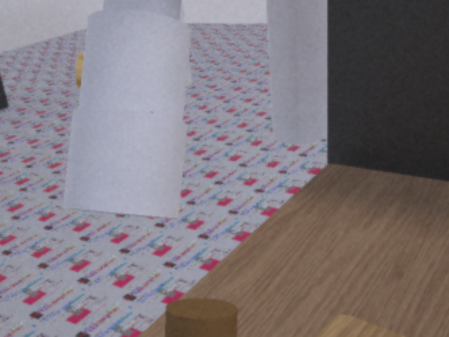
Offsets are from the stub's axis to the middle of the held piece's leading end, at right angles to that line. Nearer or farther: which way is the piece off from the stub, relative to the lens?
Farther
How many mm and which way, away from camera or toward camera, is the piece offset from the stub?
15.9 mm away from the camera.
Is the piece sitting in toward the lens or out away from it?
out
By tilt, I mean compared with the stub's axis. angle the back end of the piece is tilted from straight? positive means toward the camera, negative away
-6°
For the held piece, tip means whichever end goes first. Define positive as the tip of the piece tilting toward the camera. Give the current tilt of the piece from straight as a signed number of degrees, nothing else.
6
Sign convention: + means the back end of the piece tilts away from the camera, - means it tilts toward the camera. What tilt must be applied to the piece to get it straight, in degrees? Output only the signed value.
-6
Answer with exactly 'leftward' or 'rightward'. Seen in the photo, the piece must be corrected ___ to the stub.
rightward
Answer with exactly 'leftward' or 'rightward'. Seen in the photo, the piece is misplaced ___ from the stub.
leftward
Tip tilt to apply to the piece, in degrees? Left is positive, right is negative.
-5°
